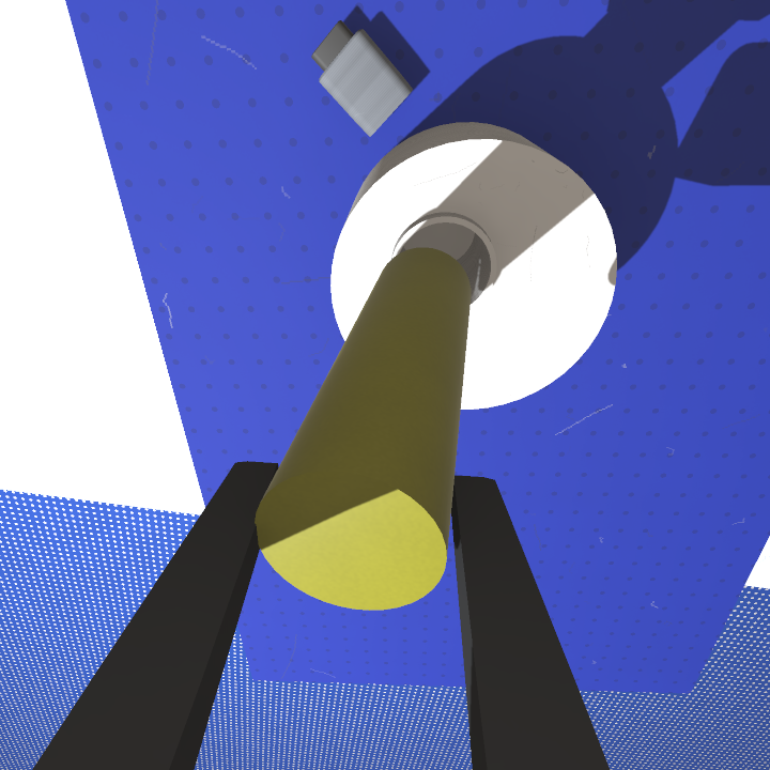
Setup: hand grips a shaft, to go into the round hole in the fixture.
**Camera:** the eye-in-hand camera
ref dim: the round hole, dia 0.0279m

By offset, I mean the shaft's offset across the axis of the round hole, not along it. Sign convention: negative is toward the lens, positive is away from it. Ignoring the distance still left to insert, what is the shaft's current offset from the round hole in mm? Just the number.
3.4
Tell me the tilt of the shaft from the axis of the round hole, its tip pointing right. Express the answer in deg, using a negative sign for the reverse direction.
7
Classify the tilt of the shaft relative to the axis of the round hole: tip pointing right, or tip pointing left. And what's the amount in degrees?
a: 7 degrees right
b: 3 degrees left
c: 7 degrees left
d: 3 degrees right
a
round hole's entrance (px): (443, 270)
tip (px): (423, 293)
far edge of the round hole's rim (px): (447, 313)
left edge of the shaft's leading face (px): (378, 297)
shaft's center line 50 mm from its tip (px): (397, 382)
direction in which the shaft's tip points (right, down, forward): [0.17, -0.52, 0.84]
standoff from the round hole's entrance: 8.2 mm
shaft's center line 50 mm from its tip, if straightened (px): (428, 384)
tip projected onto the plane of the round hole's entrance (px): (423, 283)
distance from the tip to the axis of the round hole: 7.3 mm
